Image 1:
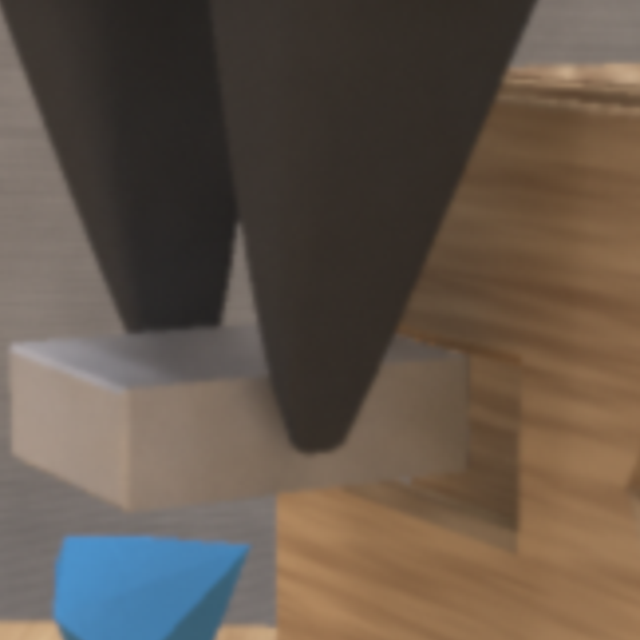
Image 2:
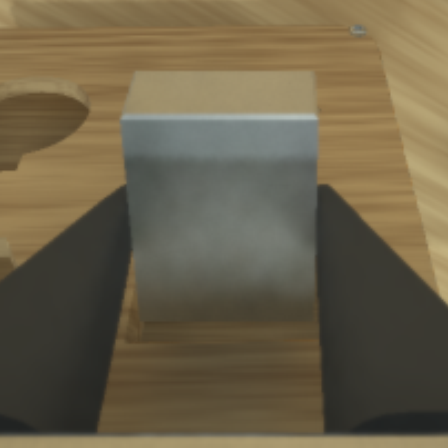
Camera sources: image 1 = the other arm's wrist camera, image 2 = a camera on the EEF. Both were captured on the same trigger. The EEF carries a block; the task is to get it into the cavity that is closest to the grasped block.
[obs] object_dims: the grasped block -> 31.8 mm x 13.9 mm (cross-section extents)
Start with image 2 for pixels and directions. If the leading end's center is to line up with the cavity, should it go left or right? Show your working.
Leading end at (229, 293), cavity at (240, 289)
Gap along the axis ≈ 4.7 mm
Pushed straight in, it lands at (229, 311)
Its miss has a component of 10.9 px left
Scale that way ≈ 5.11 px/mm
Offset = 10.9 / 5.11 = 2.1 mm
=> right
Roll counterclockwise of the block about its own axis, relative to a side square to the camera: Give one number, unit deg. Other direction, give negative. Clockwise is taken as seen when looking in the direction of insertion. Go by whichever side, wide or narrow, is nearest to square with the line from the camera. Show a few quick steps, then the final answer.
Across its leading end, its midline runs from (149, 293) to (309, 293)
Square to the camera, that would run from (148, 299) to (308, 288)
So it's rolled about 5° clockwise
=> -5
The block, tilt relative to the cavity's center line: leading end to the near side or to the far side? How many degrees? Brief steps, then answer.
If it were straight, the block would be seen about 42° from end-on
It's seen about 42° from end-on
Its tail end leans 42 - 42 = 0°
=> 0°
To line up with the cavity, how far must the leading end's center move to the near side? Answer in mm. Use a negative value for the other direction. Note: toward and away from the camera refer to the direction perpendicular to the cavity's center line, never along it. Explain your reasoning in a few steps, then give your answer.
Image 2: leading end at (229, 293), cavity at (240, 289)
Image 1: leading end at (402, 391), cavity at (425, 427)
Let g be the gap along the axis, d the offset away from image 2's camera, and s the offset to the right in image 2
s ≈ -2.1 mm
In image 2 it looks -0.7 mm out along the axis: 0.68 g + 0.74 d + 0.01 s = -0.7
In image 1 it looks -4.8 mm across the axis (down is positive): 0.99 d - 0.16 s = -4.8
Solving: g = 4.6 mm, d = -5.2 mm
=> -5.2
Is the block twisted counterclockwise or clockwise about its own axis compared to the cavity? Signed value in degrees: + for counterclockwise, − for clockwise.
-1
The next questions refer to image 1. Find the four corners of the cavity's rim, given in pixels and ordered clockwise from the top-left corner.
(349, 327), (512, 369), (509, 536), (348, 478)
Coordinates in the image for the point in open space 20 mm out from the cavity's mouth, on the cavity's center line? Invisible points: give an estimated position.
(288, 442)
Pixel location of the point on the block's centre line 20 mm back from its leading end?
(261, 405)
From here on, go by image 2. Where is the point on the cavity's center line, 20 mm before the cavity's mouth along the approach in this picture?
(237, 211)
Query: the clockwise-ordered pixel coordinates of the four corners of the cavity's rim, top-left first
(150, 251), (332, 249), (340, 331), (136, 334)
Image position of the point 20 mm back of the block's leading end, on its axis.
(226, 212)
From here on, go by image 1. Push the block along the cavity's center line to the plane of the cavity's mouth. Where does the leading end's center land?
(433, 387)
